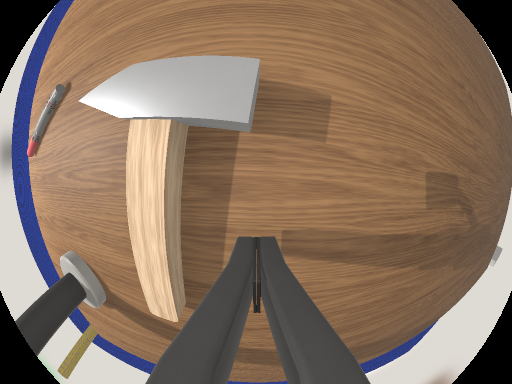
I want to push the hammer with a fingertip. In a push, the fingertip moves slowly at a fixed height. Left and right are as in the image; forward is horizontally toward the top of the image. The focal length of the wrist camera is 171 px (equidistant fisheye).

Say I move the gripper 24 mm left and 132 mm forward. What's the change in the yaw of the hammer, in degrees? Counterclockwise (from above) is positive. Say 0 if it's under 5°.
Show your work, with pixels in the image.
The push goes from [256, 252] to [215, 27].
In the image, it goes mostly up.
The center of mass is at [165, 107]. Projected to the push's height, it's at [161, 105].
The push's line passes right of the center of mass.
Pushing up, right of the center of mass, turns it counterclockwise.
Answer: 63
